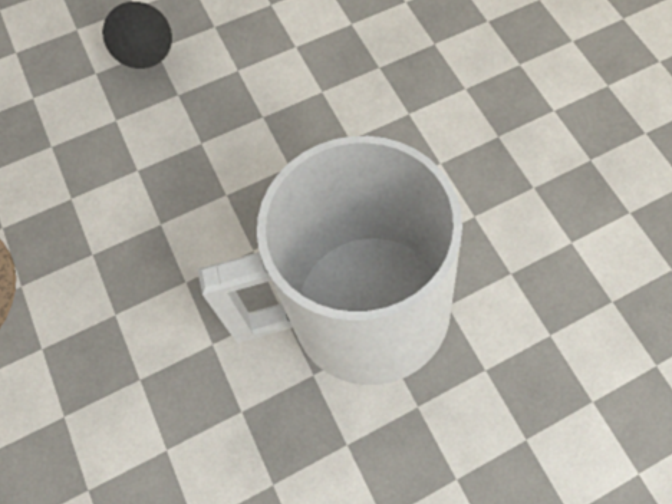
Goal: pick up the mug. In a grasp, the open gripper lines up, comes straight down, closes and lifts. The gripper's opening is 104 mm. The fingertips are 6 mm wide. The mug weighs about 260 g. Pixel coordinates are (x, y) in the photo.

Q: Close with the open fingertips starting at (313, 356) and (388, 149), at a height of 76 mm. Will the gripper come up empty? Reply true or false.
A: false
